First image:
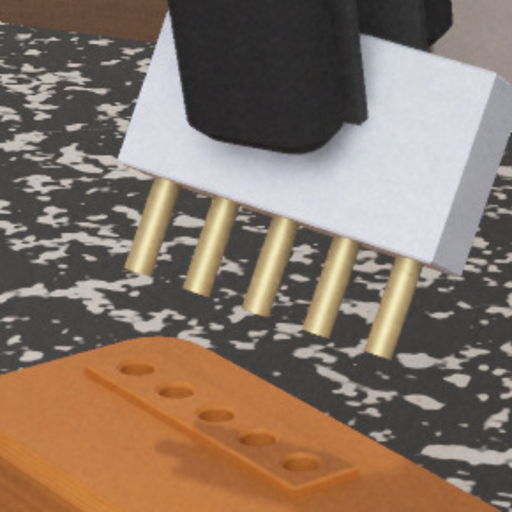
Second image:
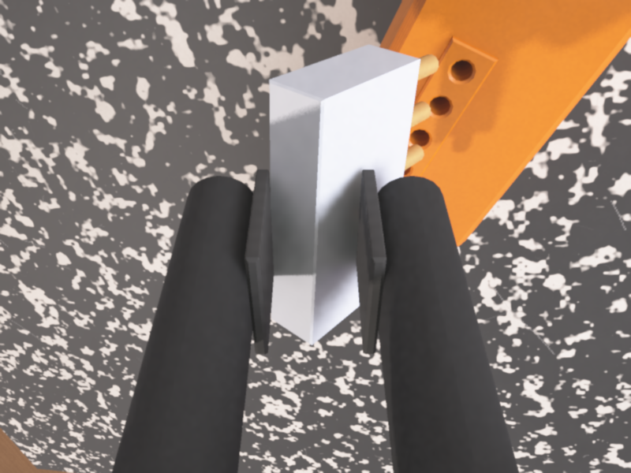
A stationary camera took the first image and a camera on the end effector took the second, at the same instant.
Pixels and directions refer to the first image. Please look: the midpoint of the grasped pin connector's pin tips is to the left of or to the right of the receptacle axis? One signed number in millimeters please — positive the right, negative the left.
4

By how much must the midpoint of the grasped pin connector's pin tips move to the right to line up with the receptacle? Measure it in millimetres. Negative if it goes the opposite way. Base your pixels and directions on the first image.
-4

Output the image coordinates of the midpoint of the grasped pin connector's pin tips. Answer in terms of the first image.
(255,313)

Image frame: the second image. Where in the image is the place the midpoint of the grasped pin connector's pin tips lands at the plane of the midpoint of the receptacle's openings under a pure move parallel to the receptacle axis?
(420,117)

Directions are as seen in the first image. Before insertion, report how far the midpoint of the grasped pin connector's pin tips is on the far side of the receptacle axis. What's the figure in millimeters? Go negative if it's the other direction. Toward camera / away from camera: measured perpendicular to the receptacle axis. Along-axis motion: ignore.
-2

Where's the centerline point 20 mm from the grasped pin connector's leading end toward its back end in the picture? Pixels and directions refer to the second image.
(347,194)

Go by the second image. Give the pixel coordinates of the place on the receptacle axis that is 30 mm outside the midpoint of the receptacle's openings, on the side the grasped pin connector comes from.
(408,231)

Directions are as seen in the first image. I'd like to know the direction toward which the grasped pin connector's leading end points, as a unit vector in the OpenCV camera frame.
[-0.33, 0.94, 0.04]

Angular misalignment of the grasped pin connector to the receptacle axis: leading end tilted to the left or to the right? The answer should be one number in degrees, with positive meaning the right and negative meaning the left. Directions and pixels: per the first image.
-19

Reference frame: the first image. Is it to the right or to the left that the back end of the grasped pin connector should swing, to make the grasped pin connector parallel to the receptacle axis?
Left

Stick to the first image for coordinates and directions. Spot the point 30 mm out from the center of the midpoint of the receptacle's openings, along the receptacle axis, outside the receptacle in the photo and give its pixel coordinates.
(215,167)

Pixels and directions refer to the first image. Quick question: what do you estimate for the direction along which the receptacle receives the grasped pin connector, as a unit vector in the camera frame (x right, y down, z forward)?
[-0.06, 0.88, 0.46]

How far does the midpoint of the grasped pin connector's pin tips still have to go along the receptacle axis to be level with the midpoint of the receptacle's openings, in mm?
14 mm

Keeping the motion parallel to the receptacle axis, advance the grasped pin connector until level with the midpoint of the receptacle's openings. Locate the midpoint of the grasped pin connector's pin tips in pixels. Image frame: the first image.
(254,421)

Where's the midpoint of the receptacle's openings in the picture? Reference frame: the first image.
(216,412)

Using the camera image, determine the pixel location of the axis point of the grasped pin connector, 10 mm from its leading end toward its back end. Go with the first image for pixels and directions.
(283,229)

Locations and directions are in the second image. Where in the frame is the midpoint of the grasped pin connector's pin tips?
(416,152)

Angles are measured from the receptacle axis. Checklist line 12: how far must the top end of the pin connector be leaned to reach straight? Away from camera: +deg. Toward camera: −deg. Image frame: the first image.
-23°

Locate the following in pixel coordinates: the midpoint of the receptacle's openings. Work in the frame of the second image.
(419,139)

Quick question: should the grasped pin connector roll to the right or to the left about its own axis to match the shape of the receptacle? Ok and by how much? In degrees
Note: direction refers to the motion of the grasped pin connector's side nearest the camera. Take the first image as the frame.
22 degrees left
